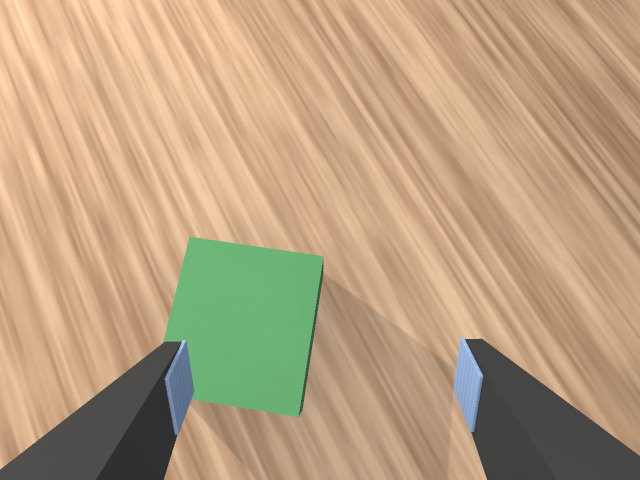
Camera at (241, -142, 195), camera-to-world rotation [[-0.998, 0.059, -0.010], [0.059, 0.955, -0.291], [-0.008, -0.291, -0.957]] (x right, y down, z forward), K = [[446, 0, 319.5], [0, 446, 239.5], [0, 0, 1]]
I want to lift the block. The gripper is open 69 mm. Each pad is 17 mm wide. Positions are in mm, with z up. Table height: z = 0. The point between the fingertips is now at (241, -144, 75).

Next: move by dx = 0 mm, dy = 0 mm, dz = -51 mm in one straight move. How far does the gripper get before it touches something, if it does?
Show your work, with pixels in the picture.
Path of the gripper's tip: (323, 365) to (323, 368)
Height above the table: 75 mm to 24 mm
After 41 mm, a finger hits the block at (224, 387).
Answer: About 41 mm
